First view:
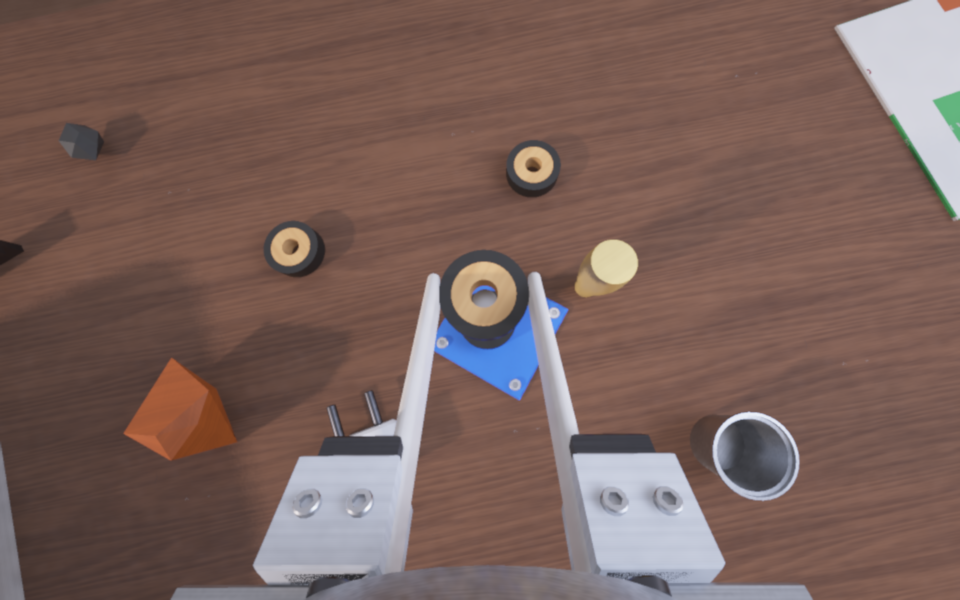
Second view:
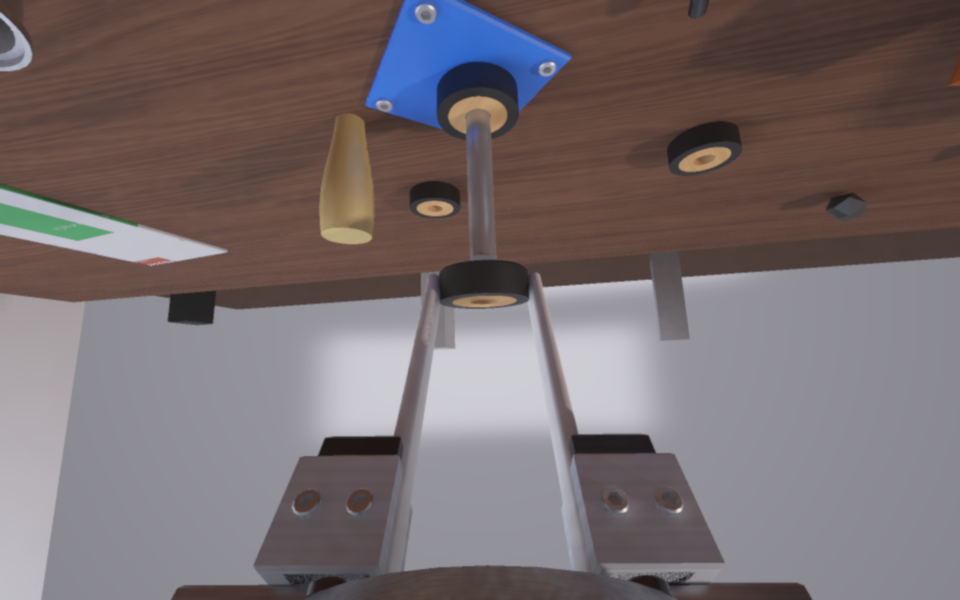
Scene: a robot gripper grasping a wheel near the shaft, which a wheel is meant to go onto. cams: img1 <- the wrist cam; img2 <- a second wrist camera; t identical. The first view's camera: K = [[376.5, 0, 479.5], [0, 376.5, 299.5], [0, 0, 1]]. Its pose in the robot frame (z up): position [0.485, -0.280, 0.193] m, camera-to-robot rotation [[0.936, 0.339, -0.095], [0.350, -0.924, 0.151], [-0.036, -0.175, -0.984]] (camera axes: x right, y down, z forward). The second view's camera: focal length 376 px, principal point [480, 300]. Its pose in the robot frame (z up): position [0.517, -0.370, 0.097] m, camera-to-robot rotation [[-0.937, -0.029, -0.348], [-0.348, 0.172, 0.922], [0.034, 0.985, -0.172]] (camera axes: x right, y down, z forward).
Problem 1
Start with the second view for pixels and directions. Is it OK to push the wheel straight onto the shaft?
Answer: Yes. It's lined up and straight, so slide it straight on.
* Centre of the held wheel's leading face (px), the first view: [484, 298]
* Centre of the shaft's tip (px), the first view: [484, 301]
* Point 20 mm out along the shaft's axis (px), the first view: [483, 289]
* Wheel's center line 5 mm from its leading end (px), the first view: [484, 296]
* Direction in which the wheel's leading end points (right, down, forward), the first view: [0.04, 0.17, 0.99]
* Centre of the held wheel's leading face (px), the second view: [483, 271]
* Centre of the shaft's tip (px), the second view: [483, 258]
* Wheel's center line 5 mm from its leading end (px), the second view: [483, 286]
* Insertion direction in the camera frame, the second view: [-0.03, -0.98, 0.17]
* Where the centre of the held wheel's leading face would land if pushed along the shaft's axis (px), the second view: [482, 258]
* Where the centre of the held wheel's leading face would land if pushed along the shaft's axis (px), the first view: [484, 301]
